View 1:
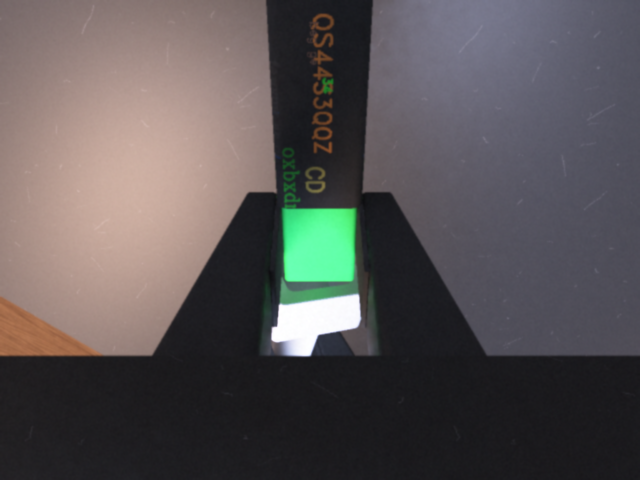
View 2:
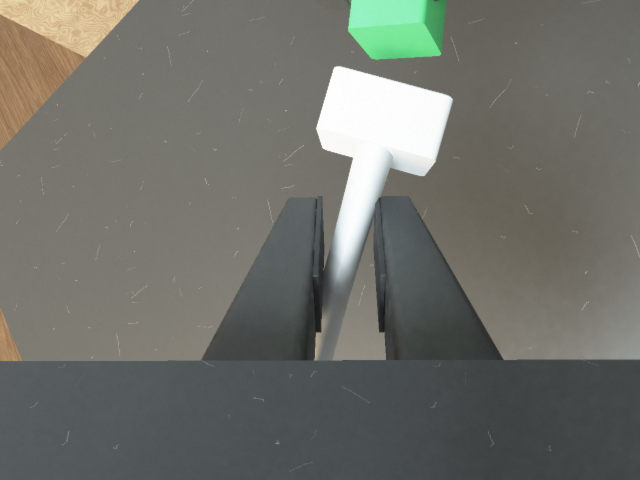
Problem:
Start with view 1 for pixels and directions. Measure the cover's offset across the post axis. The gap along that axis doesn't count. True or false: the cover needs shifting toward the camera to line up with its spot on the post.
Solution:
True
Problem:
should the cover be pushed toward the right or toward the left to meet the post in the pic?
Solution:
toward the right
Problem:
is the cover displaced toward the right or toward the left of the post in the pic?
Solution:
toward the left
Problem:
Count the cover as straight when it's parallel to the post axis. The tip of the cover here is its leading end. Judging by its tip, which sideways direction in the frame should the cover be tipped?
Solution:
Left
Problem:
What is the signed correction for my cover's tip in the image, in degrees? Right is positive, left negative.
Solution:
-10.4°
